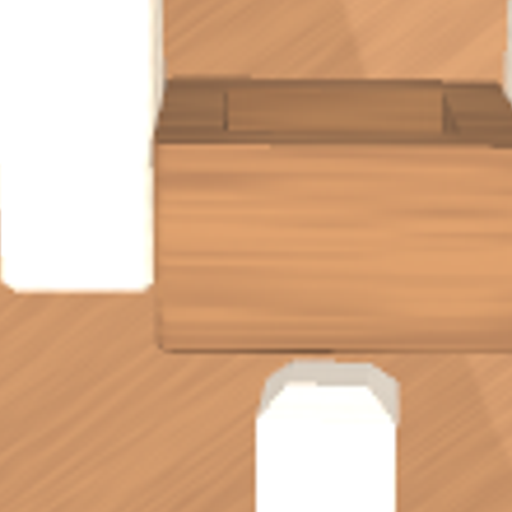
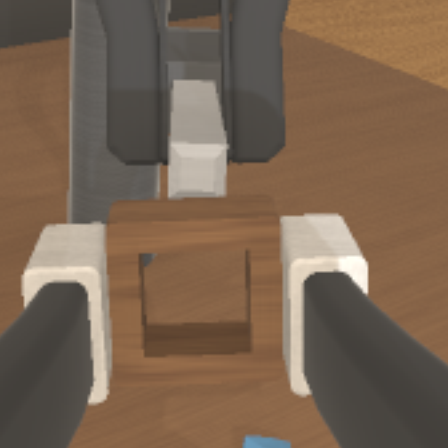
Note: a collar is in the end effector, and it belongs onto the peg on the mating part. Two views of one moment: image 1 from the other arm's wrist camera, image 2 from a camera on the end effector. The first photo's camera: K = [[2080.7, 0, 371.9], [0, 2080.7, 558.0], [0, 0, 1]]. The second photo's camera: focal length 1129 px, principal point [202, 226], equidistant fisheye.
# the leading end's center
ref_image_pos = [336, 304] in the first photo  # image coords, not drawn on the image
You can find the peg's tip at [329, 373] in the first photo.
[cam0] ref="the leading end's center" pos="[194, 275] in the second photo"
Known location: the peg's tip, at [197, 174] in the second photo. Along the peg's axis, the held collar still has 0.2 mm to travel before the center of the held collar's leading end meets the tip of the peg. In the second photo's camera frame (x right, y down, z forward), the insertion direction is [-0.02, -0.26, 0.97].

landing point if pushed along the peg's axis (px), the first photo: [336, 306]
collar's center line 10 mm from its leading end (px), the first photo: [338, 140]
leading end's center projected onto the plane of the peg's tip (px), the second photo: [194, 274]

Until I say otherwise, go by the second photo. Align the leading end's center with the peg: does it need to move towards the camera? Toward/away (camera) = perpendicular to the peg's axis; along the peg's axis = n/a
yes

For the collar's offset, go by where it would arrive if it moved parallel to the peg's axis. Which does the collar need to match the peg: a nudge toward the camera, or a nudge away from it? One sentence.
It needs a nudge toward the camera.
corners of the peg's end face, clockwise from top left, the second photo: [181, 157], [215, 158], [213, 191], [179, 190]

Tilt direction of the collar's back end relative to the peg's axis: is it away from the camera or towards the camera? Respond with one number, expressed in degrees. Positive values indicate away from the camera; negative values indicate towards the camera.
0

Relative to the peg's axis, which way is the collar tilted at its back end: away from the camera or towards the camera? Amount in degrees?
0 deg
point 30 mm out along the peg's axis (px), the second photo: [201, 237]
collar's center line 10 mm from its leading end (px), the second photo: [195, 299]
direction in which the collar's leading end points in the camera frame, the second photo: [-0.02, -0.26, 0.97]

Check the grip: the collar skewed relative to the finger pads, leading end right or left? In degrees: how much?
0 deg

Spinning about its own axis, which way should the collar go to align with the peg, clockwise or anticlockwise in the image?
It should go clockwise.

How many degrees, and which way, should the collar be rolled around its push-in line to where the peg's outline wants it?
5° clockwise.

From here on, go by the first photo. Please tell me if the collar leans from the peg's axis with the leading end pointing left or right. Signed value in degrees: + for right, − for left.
0

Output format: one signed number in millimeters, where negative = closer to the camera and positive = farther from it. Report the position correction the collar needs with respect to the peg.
-13.4

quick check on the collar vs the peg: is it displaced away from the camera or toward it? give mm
away from the camera, 13.4 mm
